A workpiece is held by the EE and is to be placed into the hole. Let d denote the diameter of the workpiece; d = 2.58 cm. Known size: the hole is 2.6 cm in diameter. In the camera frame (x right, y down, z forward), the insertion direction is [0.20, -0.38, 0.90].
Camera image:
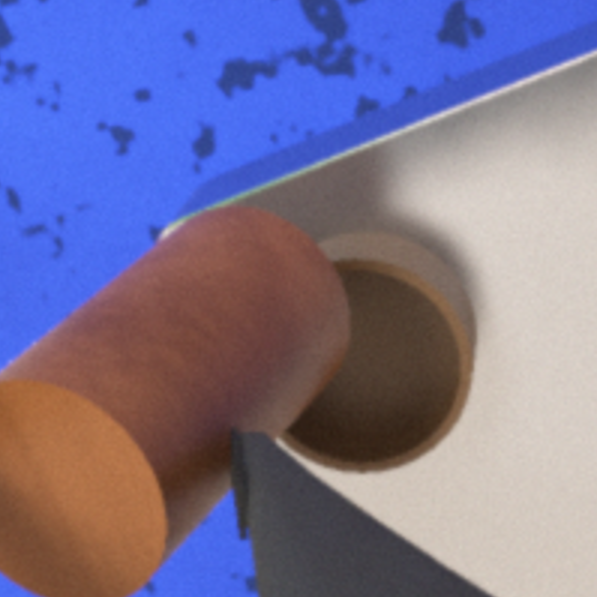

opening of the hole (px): [358, 368]
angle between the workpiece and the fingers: 30 deg
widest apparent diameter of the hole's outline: 204 px
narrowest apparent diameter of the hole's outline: 191 px
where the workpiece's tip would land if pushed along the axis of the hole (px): [267, 273]
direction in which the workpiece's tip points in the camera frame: [0.45, -0.47, 0.76]
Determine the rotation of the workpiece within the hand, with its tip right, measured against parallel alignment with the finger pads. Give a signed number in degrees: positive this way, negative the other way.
27
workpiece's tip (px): [249, 308]
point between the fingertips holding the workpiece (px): [89, 451]
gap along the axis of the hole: 15.3 mm
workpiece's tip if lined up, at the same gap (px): [345, 409]
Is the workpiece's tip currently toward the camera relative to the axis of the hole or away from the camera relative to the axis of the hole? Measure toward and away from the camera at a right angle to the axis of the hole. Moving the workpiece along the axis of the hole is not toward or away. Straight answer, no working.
toward
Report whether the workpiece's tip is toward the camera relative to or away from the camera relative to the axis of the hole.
toward
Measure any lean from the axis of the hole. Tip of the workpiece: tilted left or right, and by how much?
Right by 12°
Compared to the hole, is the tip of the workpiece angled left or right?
Right.
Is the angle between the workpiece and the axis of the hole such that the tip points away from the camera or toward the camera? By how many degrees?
toward, 13 deg
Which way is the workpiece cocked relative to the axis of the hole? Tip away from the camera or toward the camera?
toward
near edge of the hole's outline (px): [396, 277]
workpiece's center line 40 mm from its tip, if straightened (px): [189, 424]
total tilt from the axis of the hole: 18 deg
